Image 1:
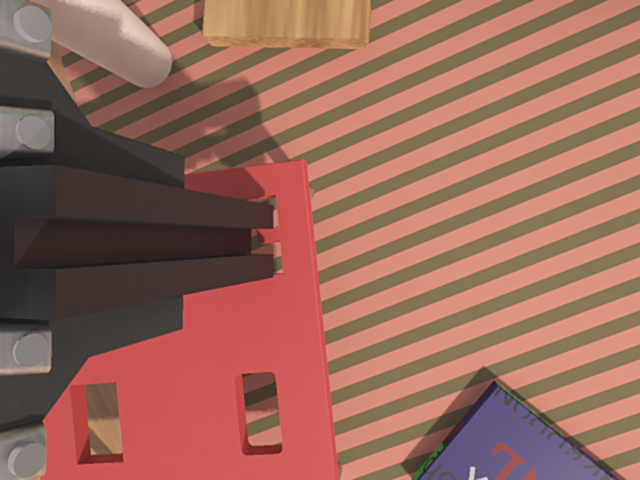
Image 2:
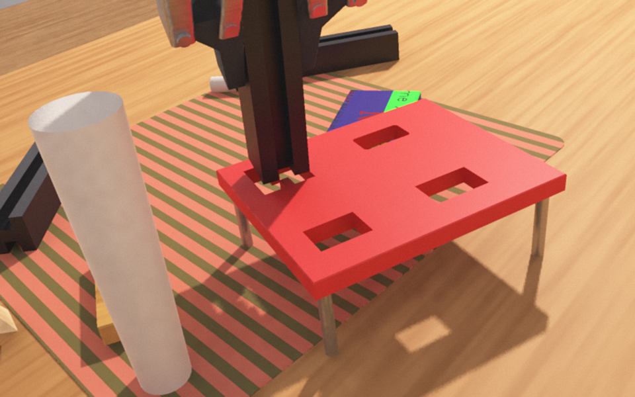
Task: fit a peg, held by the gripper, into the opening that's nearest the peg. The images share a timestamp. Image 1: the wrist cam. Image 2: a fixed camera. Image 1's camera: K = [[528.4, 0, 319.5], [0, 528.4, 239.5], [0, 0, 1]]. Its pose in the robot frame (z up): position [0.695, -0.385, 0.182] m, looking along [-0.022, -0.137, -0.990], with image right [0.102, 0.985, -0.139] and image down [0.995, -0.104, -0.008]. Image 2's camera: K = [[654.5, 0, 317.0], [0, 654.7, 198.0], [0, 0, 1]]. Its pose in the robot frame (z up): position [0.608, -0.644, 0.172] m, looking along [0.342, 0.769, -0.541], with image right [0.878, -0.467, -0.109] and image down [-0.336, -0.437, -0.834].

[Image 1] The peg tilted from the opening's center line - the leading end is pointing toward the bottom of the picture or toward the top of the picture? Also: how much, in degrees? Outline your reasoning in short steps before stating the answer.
Leading end at (240, 241)
50 mm back along its center line: (129, 241)
If it were straight, that would be at (160, 239)
The difference has a component of 2.9 px toward the bottom of the picture
At about 5.49 px/mm, that's 2.9 / 5.49 = 0.5 mm
Its rear end leans asin(0.5 / 50) = 1° that way, so its leading end points toward the top of the picture
Answer: up, 1 degree

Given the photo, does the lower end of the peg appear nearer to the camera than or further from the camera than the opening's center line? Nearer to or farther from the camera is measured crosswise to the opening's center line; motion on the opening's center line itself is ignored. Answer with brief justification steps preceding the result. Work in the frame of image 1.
Image 1: leading end at (240, 241), opening at (240, 238)
Image 2: leading end at (278, 164), opening at (278, 173)
Let g be the gap along the axis, d the offset away from image 1's camera, and s the offset downward in image 1
s ≈ 0.8 mm
In image 1 it looks 0.2 mm out along the axis: 0.28 g + 0.96 d - 0.01 s = 0.2
In image 2 it looks 3.6 mm out along the axis: 0.87 g - 0.49 d + 0.11 s = 3.6
Solving: g = 3.6 mm, d = -0.8 mm
Answer: nearer

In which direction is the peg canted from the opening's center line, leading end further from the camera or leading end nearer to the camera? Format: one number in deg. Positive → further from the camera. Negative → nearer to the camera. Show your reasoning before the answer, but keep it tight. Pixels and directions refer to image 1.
If it were straight, the peg would be seen about 17° from end-on
It's seen about 24° from end-on
Its rear end leans 24 - 17 = 7° further from the camera, so its leading end points nearer to the camera
Answer: -7

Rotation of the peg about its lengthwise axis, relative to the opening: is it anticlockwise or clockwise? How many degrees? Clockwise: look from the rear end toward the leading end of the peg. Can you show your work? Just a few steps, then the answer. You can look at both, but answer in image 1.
Across its leading end, its midline runs from (239, 276) to (240, 205)
Matched to the opening, that would run from (243, 276) to (236, 205)
So it's rolled about 6° clockwise
Answer: clockwise, 6 degrees
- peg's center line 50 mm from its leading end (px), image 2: (265, 51)
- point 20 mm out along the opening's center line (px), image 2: (271, 129)
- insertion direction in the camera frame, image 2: [0.11, 0.83, 0.54]
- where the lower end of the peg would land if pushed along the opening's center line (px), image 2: (279, 172)
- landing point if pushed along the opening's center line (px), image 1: (243, 241)

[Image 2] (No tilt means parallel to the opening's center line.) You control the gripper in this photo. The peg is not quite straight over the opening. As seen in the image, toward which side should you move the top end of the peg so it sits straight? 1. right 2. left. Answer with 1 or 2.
2

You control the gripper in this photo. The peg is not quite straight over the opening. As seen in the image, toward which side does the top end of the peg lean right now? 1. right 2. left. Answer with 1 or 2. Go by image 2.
1

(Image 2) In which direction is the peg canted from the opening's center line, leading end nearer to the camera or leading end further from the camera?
further

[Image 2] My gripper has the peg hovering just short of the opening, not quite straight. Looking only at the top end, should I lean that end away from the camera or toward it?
Away from the camera.

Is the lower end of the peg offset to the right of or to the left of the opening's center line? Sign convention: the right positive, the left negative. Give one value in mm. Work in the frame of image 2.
0.6

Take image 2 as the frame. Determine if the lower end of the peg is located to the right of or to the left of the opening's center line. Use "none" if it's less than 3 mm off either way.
none
